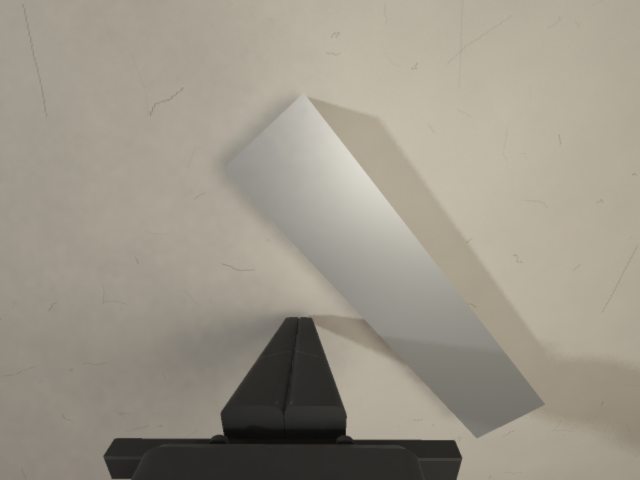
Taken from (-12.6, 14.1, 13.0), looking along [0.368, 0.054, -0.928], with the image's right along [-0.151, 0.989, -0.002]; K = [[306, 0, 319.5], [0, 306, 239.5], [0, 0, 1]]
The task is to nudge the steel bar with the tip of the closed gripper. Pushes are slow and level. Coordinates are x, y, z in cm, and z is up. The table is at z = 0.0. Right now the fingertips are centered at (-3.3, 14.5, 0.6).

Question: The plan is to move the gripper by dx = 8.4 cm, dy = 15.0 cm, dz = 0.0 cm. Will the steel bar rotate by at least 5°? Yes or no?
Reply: No
